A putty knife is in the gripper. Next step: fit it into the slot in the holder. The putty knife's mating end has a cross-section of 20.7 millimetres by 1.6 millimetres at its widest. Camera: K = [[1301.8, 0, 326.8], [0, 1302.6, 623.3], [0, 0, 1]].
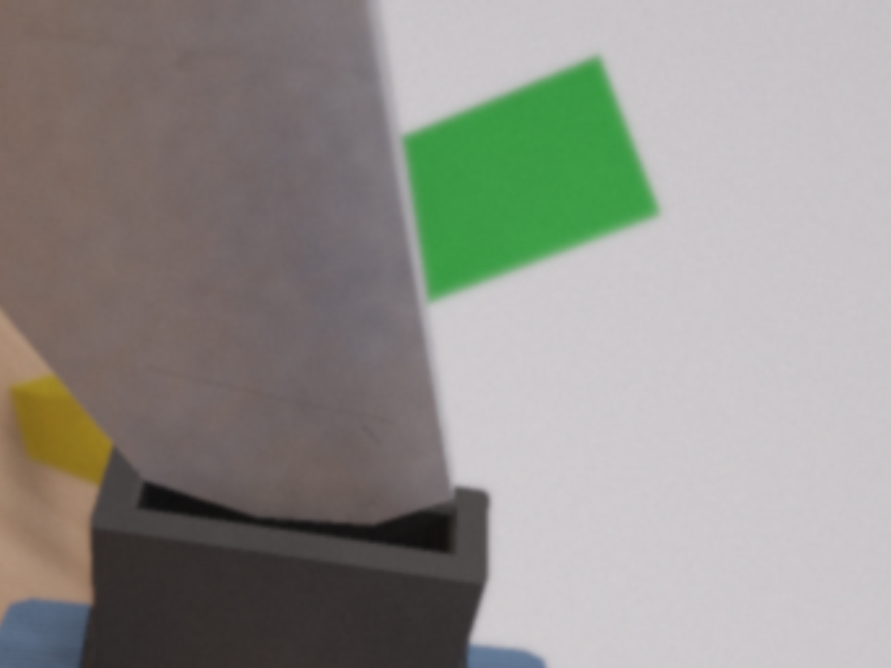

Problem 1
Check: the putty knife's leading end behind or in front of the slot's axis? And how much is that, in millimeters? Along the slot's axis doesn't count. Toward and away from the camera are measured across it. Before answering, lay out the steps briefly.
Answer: Tip at (315, 515), slot at (296, 507)
Gap along the axis ≈ 3.1 mm
Pushed straight in, it lands at (311, 545)
Its miss has a component of 35.8 px toward the viewer
Scale that way ≈ 9.4 px/mm
Offset = 35.8 / 9.4 = 3.8 mm
=> In front, 3.8 mm
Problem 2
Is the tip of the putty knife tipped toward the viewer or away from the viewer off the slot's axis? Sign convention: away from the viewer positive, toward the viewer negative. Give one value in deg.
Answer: 30
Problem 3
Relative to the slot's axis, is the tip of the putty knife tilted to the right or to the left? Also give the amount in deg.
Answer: Right, 12 deg
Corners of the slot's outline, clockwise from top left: (146, 465), (451, 510), (449, 550), (136, 504)
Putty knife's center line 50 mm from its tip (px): (89, 70)
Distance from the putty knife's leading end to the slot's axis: 4.1 mm
